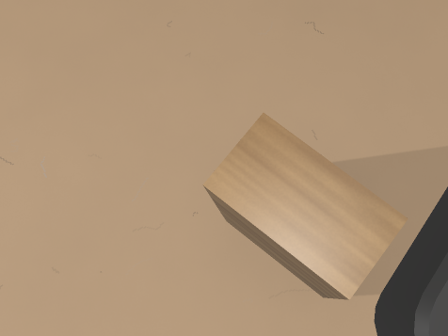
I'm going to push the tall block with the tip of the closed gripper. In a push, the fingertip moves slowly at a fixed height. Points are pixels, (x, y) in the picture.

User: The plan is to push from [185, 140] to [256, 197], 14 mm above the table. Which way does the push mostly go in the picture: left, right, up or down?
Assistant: right

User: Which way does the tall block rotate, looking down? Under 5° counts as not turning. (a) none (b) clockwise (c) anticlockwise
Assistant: a
